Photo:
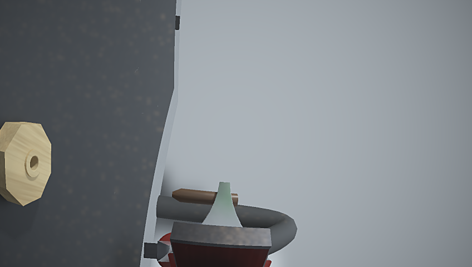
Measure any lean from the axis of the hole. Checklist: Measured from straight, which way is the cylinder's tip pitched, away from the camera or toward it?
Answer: The tip is pitched 7° toward the camera.

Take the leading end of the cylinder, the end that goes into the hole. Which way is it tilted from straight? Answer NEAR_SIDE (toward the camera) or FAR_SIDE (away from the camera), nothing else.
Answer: NEAR_SIDE

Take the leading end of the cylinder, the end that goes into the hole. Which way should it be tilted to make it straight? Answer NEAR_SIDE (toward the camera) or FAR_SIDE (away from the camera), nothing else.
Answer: FAR_SIDE

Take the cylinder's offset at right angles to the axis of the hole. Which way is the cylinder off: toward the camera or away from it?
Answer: Away from the camera, 4 mm.

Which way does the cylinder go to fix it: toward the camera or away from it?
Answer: Toward the camera, 4 mm.

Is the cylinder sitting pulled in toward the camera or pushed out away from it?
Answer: Pushed out away from the camera, 4 mm.

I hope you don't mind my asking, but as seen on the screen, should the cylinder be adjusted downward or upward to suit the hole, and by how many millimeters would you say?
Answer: Upward, 4 mm

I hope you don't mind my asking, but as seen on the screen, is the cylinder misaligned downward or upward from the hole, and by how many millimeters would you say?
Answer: Downward, 4 mm

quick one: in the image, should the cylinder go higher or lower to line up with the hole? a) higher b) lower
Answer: a
